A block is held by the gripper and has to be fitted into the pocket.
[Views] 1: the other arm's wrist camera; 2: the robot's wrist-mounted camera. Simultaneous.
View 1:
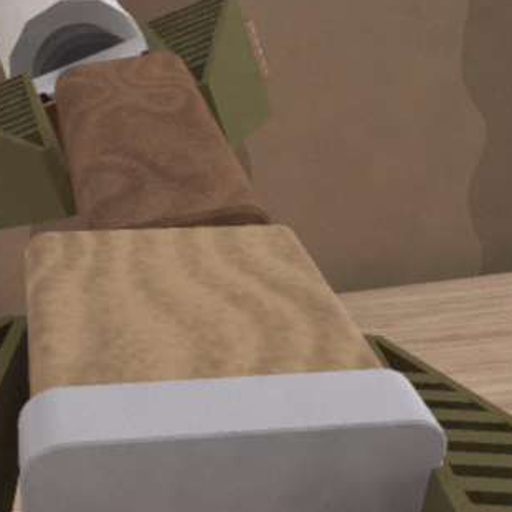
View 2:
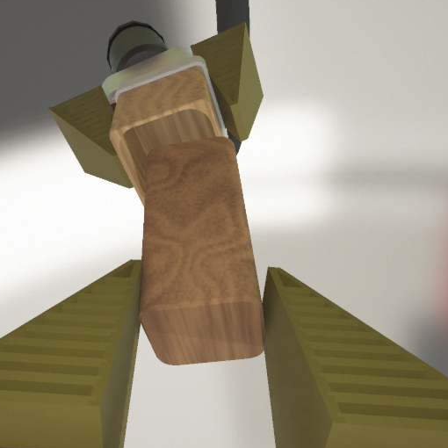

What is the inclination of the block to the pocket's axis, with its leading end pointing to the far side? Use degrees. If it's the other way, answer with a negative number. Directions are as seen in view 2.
-8

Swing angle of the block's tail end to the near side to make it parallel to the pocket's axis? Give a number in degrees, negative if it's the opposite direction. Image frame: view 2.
8

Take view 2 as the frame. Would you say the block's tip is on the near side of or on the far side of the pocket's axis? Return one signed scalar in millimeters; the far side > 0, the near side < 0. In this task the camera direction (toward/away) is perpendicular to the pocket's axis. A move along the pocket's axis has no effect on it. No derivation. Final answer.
-3.0

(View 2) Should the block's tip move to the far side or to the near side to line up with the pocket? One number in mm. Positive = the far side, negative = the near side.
3.0

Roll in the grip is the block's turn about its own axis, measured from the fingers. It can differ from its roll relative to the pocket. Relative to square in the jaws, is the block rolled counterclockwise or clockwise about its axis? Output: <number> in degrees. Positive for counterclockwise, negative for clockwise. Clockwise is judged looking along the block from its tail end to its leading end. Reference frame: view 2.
12

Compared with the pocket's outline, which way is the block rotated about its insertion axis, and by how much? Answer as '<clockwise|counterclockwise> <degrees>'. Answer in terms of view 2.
clockwise 9

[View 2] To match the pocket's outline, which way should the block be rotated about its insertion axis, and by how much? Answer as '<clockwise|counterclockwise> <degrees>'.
counterclockwise 9

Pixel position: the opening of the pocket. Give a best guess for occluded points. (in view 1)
[157, 341]

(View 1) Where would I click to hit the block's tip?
[187, 289]

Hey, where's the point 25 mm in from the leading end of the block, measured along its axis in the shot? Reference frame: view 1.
[159, 213]

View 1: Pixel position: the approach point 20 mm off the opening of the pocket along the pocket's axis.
[139, 279]

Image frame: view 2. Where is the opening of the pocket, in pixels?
[174, 160]

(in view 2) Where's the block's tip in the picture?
[194, 174]

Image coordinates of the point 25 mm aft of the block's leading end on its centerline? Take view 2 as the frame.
[198, 222]

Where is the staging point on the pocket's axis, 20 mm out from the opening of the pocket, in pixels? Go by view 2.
[174, 186]

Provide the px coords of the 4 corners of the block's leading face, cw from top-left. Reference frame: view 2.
[146, 149], [230, 134], [238, 197], [164, 208]

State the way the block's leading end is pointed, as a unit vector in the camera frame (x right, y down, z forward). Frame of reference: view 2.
[0.00, -0.72, 0.69]

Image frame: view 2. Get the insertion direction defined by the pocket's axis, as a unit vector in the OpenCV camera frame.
[0.00, -0.62, 0.79]

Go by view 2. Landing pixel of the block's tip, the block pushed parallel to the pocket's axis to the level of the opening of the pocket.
[192, 152]

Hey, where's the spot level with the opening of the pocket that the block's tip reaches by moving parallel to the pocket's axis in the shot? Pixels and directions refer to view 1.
[207, 342]

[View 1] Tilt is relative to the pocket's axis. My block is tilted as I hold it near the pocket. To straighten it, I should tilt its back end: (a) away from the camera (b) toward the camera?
a

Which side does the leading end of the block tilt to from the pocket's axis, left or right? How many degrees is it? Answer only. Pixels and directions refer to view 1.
0 degrees
